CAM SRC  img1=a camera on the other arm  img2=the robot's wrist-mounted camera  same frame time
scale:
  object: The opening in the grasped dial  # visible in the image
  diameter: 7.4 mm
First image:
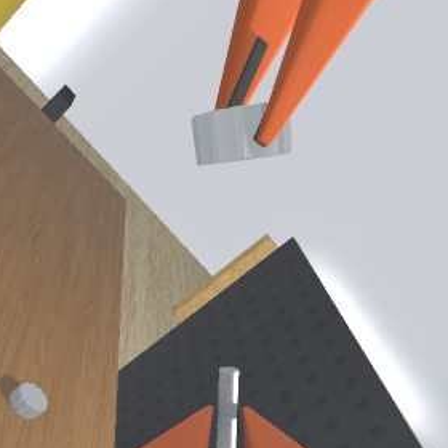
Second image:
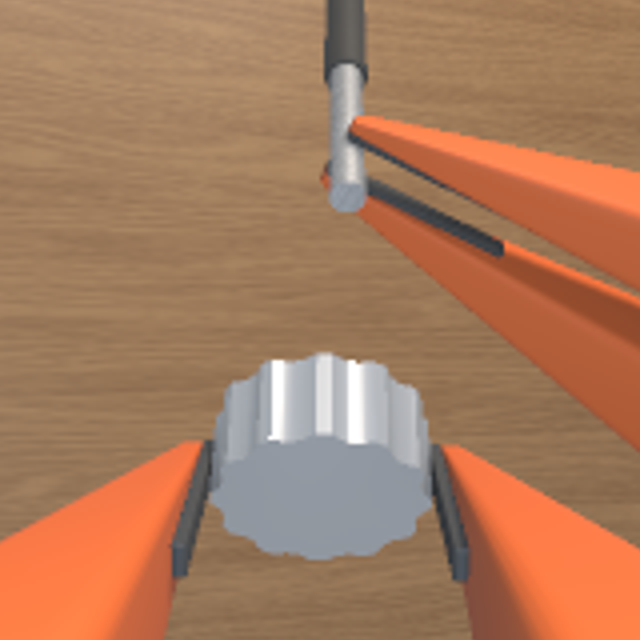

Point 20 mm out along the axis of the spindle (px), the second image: (348, 257)
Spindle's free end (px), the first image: (229, 369)
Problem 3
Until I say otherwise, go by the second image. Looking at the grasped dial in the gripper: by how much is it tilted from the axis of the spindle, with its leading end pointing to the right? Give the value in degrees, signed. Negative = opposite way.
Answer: 0
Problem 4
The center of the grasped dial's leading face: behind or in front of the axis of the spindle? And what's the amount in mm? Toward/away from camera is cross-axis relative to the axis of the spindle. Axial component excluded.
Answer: 5.3 mm in front
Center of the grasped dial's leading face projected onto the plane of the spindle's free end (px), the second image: (324, 173)
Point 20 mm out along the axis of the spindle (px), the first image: (230, 314)
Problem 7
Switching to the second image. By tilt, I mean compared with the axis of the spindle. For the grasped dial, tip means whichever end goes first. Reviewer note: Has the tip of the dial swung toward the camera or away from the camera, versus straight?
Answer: The tip has swung 10° toward the camera.
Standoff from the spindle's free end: 70.1 mm
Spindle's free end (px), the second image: (347, 197)
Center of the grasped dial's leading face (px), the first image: (244, 159)
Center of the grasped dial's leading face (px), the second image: (321, 423)
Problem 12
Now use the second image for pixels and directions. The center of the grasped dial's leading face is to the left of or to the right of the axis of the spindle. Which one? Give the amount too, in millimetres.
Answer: 4.3 mm left
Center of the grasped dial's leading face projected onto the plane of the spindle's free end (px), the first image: (236, 364)
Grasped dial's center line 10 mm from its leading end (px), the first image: (240, 125)
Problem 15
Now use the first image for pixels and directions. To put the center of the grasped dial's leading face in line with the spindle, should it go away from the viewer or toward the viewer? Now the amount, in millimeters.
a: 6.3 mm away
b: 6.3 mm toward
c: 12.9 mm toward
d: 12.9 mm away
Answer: b
